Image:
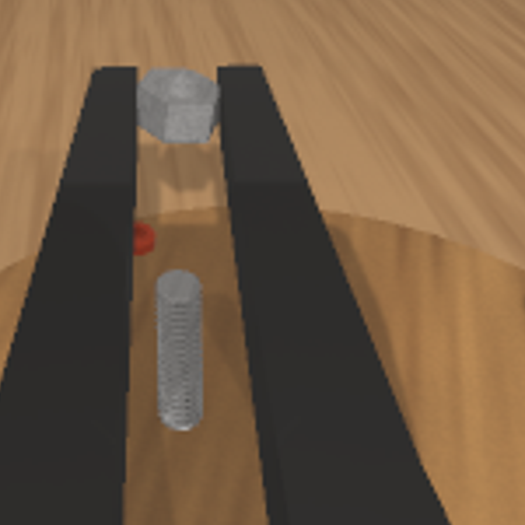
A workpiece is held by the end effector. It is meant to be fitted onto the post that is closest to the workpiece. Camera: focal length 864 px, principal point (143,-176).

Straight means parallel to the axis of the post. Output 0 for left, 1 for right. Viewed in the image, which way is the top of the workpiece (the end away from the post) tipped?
1

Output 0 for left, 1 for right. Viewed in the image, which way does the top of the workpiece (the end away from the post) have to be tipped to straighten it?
0
